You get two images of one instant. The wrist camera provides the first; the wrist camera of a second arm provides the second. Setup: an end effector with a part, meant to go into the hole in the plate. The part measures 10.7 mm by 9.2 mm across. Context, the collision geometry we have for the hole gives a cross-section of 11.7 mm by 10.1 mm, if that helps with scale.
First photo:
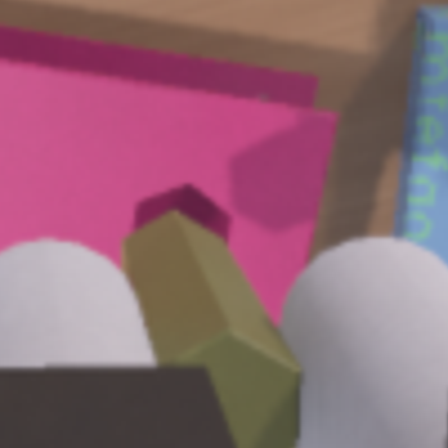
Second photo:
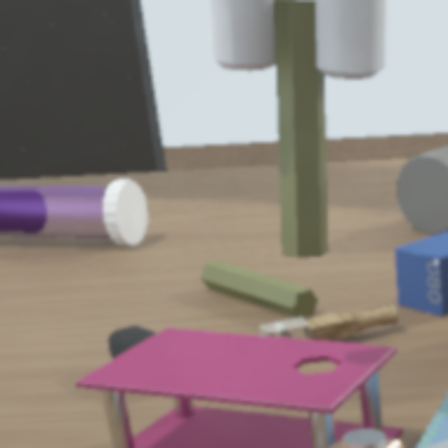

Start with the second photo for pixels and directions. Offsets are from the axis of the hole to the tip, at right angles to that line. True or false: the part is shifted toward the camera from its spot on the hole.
False

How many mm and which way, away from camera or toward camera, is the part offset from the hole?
3.9 mm away from the camera.

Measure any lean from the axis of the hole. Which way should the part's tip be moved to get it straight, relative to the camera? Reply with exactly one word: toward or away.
away

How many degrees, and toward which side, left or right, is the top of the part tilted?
4 degrees, right

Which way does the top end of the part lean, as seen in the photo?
Right

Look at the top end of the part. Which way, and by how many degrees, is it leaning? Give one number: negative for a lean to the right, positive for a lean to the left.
-4°
